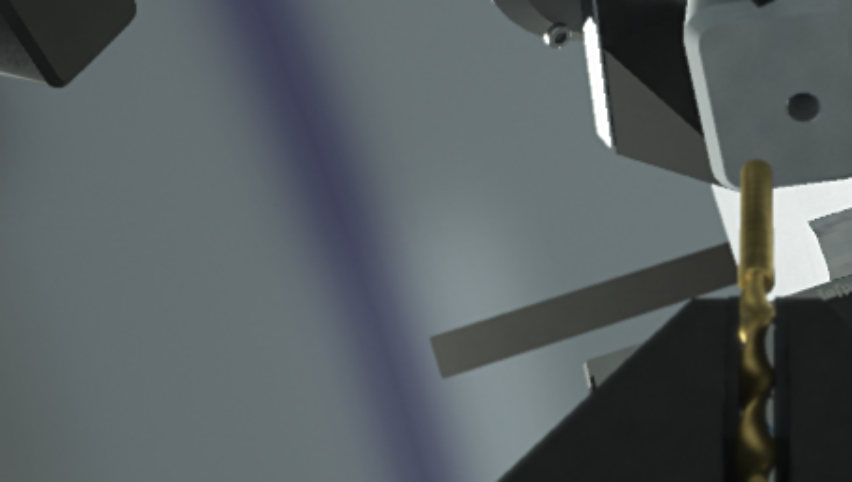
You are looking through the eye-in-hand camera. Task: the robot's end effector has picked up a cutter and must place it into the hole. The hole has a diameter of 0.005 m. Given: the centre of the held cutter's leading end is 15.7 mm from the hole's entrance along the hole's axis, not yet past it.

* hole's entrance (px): (803, 108)
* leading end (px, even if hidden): (756, 171)
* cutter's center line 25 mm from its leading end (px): (756, 275)
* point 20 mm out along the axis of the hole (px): (807, 184)
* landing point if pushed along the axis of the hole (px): (757, 113)
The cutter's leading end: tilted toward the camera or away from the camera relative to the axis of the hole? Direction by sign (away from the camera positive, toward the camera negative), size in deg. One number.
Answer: 4
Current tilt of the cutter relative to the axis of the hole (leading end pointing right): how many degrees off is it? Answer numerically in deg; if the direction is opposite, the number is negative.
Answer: 0
